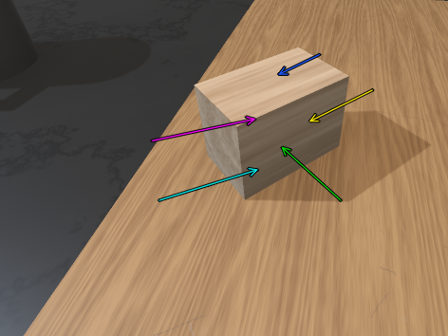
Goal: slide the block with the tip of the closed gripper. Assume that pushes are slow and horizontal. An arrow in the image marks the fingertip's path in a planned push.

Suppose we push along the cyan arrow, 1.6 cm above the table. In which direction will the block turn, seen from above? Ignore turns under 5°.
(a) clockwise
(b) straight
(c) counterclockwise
c
